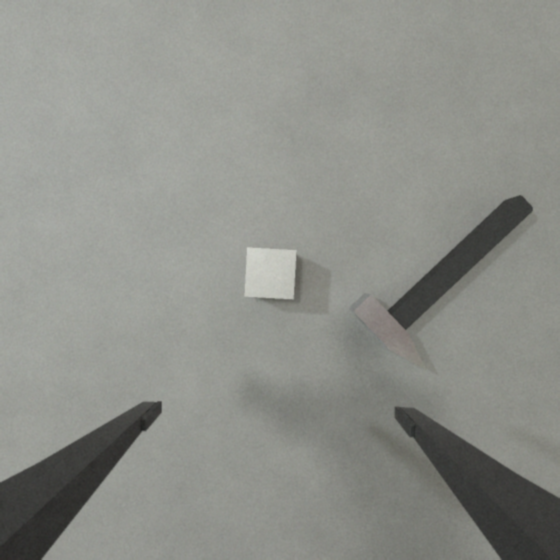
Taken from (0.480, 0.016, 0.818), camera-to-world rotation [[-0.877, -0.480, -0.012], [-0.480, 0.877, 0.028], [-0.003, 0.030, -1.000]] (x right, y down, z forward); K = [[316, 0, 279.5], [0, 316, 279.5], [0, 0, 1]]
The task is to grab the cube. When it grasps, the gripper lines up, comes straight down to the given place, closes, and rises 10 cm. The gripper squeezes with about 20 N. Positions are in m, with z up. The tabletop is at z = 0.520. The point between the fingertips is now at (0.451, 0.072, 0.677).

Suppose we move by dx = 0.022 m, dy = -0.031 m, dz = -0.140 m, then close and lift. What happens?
A finger catches its edge, and pushes it aside.
